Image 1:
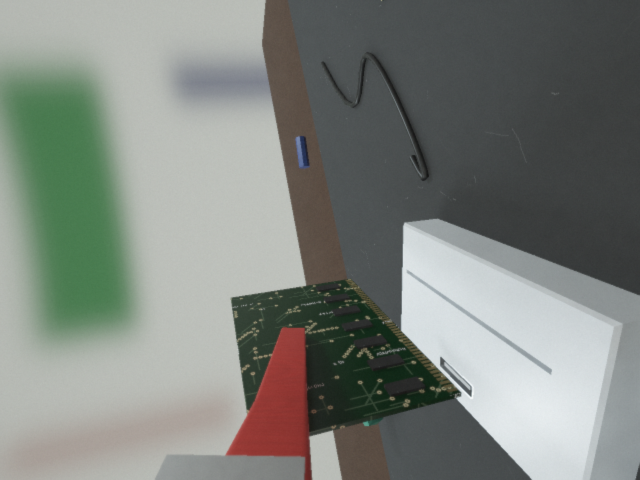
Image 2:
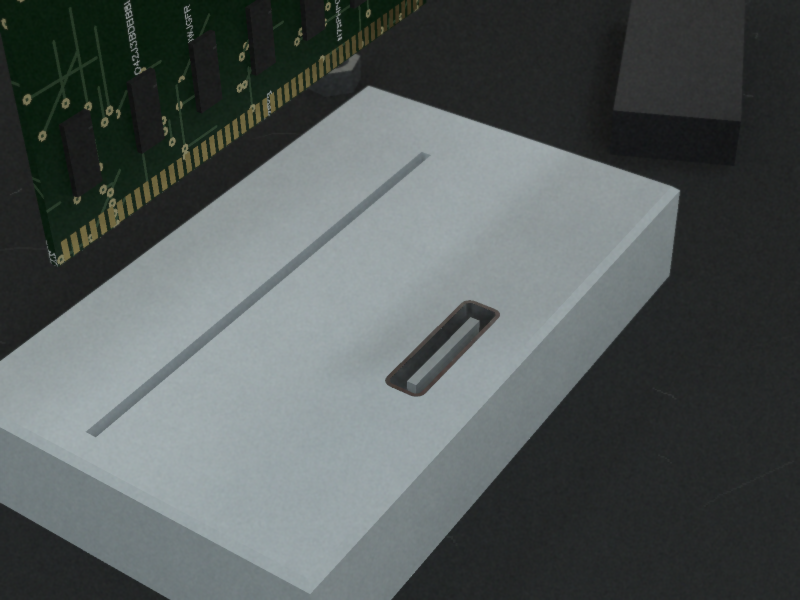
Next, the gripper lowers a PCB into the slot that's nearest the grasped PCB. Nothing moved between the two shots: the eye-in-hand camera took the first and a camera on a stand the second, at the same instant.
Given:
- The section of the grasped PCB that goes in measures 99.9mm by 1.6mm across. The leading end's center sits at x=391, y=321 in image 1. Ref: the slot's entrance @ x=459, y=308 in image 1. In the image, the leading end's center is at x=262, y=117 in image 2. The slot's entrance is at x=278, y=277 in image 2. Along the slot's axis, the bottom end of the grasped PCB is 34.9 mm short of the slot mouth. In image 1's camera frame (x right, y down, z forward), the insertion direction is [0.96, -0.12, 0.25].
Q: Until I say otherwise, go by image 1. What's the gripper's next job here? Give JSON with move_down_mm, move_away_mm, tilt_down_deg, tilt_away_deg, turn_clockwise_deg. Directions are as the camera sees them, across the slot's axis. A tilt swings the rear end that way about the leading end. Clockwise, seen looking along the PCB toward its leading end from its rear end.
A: {"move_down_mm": 0.1, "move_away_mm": -0.2, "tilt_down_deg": 0, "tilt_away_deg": 0, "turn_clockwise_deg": 0}
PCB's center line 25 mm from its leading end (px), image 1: x=337, y=331
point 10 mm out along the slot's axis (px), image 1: x=441, y=311
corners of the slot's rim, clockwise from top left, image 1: x=408, y=270, x=547, y=366, x=546, y=372, x=408, y=273
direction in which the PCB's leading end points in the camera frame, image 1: [0.96, -0.12, 0.25]
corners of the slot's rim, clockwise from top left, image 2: x=93, y=425, x=416, y=156, x=425, y=159, x=104, y=430
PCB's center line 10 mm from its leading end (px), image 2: x=257, y=66
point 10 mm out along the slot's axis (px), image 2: x=274, y=234
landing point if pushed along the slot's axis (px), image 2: x=277, y=277
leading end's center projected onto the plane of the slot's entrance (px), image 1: x=459, y=308

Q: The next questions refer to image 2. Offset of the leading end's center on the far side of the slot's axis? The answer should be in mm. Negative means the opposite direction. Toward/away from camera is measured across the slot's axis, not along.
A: 0
